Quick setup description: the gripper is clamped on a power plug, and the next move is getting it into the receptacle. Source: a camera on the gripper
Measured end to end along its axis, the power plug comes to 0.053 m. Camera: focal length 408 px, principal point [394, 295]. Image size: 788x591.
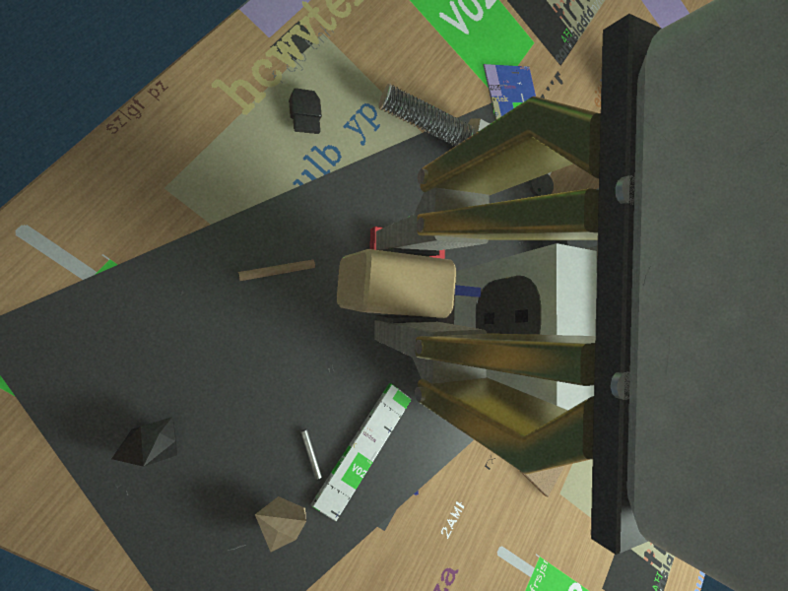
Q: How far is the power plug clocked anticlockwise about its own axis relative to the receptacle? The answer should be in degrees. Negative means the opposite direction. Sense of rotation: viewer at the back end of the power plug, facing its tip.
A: -7
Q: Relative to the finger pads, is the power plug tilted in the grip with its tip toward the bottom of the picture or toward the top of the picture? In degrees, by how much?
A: Down, 5 deg
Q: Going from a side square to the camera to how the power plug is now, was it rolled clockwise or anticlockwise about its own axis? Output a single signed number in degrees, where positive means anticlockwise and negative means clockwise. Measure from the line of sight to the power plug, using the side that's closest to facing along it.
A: 2
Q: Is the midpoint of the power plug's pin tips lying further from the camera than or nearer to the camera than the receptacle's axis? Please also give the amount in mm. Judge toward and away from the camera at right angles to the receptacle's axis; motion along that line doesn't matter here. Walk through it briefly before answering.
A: Tip at [464, 292], receptacle at [504, 317]
Gap along the axis ≈ 17.5 mm
Pushed straight in, it lands at [495, 295]
Its miss has a component of 10.6 px further from the camera
Scale that way ≈ 1.41 px/mm
Offset = 10.6 / 1.41 = 7.5 mm
Final answer: Further, 7.5 mm
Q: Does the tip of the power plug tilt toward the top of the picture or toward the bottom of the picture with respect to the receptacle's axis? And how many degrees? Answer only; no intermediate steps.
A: Up, 1 deg
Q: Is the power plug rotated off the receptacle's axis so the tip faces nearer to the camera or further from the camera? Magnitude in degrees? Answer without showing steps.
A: Nearer, 3 deg
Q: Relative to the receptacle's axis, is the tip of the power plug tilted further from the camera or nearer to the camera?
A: Nearer
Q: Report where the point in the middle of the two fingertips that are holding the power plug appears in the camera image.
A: [397, 285]
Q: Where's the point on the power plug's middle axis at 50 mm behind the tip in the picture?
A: [356, 281]
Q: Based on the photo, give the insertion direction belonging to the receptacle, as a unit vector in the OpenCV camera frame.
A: [0.91, 0.09, 0.40]
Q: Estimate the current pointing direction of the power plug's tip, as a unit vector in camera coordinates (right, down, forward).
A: [0.93, 0.08, 0.35]
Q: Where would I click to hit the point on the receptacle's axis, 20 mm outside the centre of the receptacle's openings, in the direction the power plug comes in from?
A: [466, 314]
